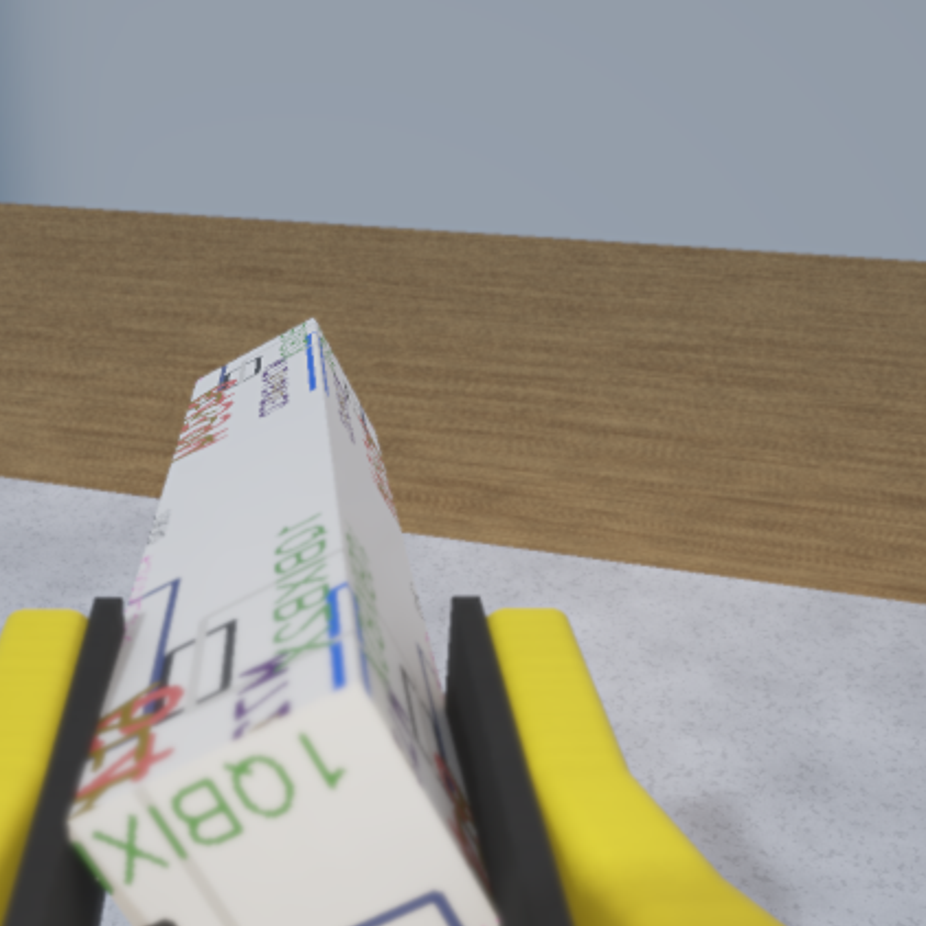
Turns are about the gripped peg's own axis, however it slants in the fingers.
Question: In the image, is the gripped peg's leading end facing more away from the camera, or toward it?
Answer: away
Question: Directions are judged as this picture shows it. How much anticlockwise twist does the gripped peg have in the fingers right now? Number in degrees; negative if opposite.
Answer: 28
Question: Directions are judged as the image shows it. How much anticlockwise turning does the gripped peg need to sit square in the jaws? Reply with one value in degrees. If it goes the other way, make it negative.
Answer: -28
